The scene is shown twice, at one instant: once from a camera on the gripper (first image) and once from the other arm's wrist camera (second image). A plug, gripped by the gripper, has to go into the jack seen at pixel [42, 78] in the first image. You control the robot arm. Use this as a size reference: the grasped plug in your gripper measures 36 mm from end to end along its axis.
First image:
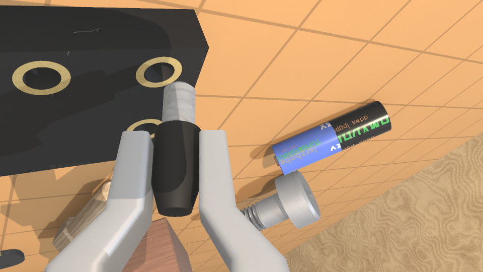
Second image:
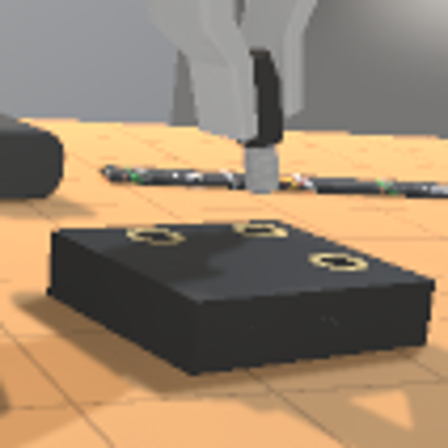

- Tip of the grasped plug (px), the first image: (179, 87)
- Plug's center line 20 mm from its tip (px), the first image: (177, 152)
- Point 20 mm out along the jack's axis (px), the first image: (51, 143)
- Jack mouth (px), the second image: (155, 235)
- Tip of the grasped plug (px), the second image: (262, 190)
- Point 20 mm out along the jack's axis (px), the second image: (162, 152)
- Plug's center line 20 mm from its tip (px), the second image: (257, 115)
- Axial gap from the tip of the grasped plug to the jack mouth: 9 mm
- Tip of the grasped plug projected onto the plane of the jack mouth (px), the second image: (258, 226)
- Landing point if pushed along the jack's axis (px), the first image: (171, 62)

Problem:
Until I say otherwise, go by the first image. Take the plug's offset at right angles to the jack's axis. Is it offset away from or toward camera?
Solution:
Away

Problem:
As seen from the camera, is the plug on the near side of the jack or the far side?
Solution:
far

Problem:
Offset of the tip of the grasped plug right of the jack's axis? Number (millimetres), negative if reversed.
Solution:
34

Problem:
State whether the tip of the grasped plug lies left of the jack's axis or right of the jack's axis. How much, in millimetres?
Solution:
34 mm right

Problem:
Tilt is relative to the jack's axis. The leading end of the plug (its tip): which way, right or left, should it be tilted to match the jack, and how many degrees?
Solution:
Left, 17°

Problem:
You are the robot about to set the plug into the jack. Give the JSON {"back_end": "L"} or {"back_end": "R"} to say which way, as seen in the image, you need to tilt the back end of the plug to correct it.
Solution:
{"back_end": "R"}

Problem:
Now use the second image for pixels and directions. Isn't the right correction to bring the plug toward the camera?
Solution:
Yes

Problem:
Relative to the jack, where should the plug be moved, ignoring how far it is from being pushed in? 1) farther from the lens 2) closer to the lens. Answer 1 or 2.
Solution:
2
